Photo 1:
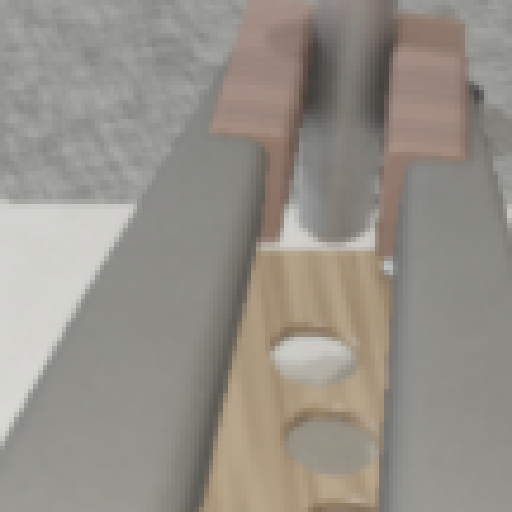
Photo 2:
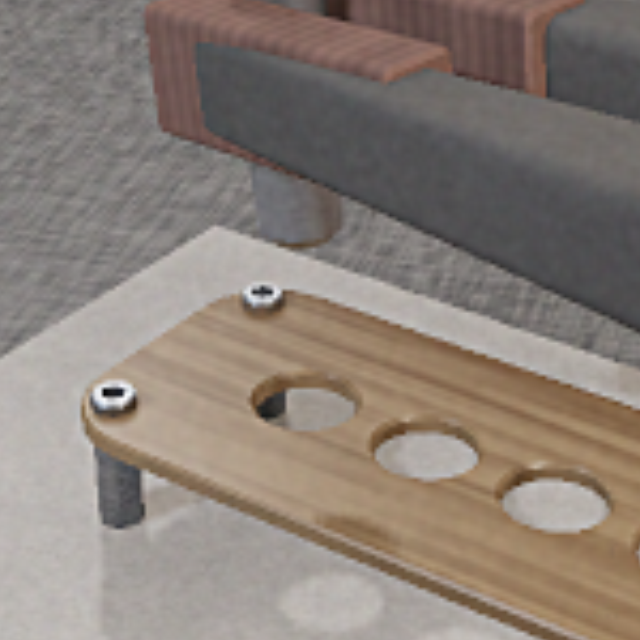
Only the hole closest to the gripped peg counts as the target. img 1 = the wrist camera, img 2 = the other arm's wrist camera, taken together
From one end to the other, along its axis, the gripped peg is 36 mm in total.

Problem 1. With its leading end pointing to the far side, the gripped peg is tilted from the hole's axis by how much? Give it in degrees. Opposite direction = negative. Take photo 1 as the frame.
-6.5
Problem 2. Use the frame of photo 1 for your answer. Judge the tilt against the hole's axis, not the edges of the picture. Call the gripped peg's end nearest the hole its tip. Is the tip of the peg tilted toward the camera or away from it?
toward
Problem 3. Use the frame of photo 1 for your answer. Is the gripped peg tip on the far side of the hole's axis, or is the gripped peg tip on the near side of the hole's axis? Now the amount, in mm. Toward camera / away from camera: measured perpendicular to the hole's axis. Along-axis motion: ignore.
Far side, 0.3 mm
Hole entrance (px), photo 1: (315,353)
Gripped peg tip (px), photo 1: (332,230)
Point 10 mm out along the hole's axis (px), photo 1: (324,293)
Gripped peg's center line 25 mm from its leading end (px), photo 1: (352,40)
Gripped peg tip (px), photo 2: (303,236)
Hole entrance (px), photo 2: (306,399)
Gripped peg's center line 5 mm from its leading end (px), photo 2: (298,191)
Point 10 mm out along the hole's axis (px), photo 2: (305,319)
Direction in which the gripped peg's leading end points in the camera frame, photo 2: [0.09, 0.87, 0.48]
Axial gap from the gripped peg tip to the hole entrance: 19.6 mm
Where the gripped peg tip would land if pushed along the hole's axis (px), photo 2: (304,398)
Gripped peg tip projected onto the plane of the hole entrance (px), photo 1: (316,351)
